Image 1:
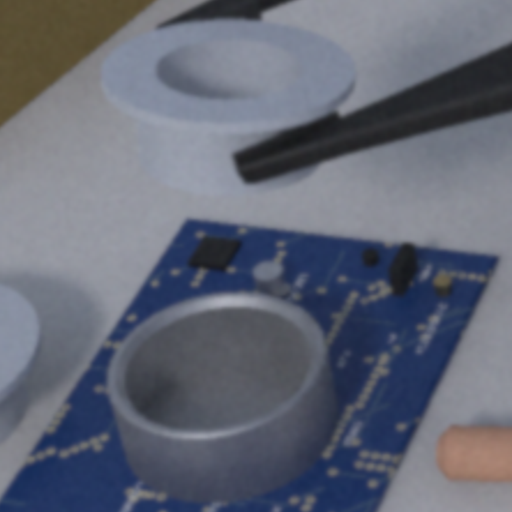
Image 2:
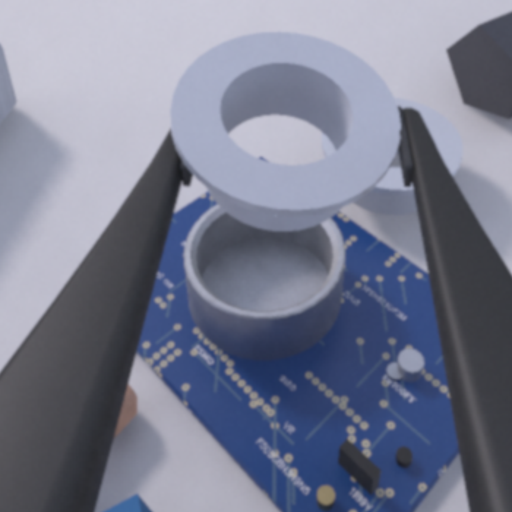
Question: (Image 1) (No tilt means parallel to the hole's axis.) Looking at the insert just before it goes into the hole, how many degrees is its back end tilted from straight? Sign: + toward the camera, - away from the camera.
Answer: -8°

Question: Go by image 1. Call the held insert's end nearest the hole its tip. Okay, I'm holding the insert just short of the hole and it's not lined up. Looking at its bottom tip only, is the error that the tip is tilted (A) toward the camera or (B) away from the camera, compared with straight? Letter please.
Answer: A

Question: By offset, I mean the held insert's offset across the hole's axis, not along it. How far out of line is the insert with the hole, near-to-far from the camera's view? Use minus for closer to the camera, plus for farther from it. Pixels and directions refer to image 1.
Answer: +6 mm

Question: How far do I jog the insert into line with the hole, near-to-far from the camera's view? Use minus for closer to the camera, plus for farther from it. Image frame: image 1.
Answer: -6 mm

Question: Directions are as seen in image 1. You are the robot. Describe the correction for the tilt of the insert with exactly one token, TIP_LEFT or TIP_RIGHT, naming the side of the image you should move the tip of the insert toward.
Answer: TIP_RIGHT

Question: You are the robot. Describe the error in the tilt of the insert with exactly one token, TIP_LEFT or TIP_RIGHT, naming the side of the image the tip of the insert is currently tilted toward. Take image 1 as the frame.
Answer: TIP_LEFT

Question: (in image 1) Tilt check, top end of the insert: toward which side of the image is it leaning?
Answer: Right

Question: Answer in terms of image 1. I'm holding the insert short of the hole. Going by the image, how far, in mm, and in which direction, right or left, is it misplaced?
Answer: 10 mm, right
